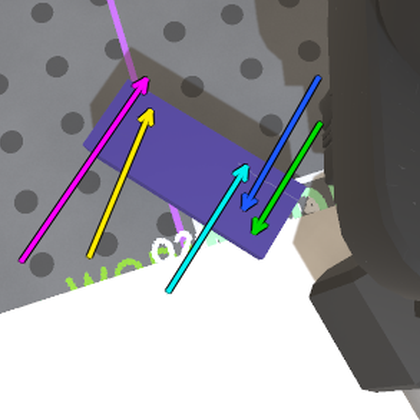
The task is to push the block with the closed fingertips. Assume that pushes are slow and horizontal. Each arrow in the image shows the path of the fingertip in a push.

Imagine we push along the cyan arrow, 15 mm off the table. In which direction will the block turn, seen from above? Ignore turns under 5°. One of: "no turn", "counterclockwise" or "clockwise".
counterclockwise
